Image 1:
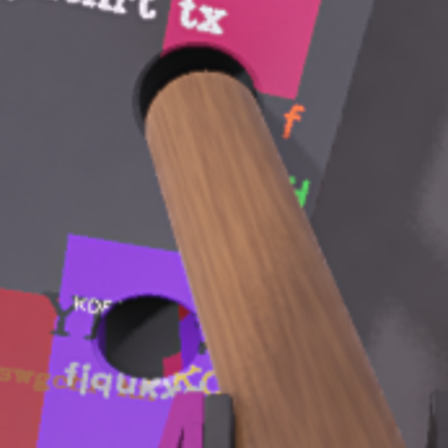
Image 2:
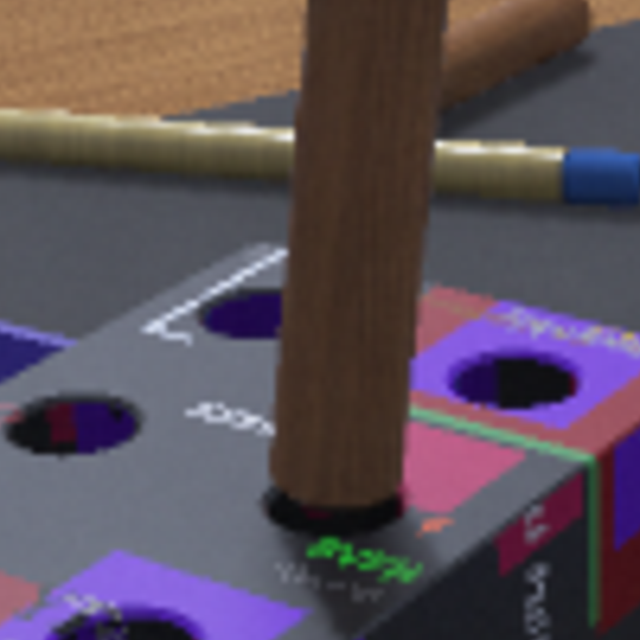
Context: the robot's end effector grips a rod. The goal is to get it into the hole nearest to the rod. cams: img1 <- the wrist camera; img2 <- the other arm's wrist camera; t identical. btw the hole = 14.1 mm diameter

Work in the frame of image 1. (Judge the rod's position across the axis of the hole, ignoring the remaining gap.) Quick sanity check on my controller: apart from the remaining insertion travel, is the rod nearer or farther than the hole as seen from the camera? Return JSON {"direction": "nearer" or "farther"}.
{"direction": "farther"}
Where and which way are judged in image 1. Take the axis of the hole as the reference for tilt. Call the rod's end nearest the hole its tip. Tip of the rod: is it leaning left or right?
Left.
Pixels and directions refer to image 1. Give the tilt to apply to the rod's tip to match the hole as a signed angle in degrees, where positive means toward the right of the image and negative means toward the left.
+7°
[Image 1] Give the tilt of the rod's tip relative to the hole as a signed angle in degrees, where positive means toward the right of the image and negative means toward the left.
-7°
